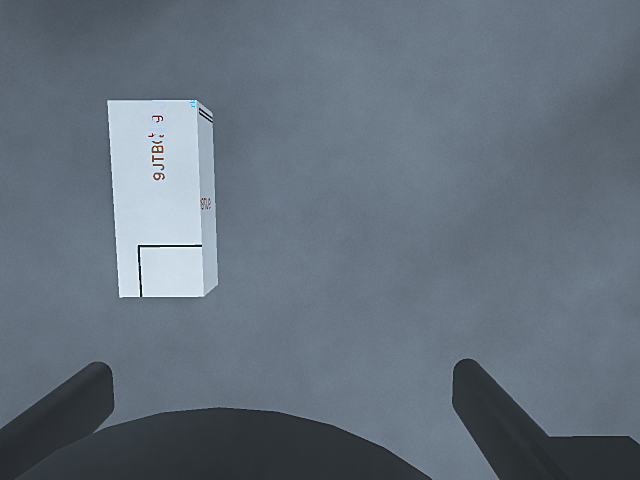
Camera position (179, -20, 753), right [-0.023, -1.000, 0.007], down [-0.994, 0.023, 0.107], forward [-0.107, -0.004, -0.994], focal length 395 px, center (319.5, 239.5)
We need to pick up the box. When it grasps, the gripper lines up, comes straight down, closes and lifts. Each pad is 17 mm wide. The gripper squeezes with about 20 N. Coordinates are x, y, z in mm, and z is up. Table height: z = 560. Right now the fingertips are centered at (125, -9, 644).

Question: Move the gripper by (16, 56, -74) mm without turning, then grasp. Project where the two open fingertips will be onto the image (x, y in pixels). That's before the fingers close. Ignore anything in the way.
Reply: (74, 282) and (280, 281)

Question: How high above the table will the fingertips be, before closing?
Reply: 9 mm

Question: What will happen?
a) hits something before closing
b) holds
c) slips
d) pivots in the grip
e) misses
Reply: b

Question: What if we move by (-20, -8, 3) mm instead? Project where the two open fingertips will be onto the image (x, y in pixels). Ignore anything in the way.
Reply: (144, 457) and (479, 454)
